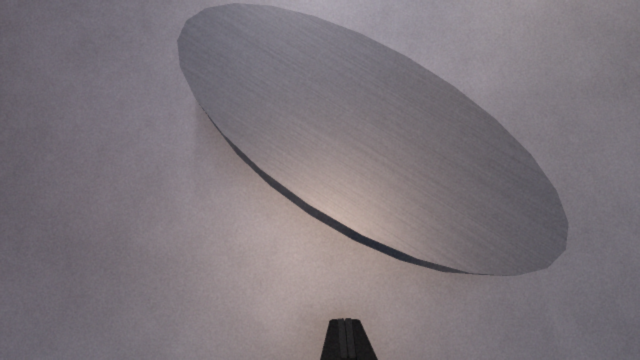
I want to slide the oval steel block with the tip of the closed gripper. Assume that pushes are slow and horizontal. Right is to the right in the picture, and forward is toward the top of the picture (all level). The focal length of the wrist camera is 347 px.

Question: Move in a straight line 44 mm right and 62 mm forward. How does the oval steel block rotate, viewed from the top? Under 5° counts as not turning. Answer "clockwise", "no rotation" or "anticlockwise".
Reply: anticlockwise

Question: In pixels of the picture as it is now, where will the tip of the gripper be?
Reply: [452, 157]

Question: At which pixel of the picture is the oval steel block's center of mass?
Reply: [356, 138]

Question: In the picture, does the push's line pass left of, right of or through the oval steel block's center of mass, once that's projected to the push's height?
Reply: Right of it

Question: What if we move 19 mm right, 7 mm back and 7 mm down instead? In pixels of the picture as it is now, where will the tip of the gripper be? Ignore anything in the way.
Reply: [394, 341]

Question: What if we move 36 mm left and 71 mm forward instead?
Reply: [251, 136]
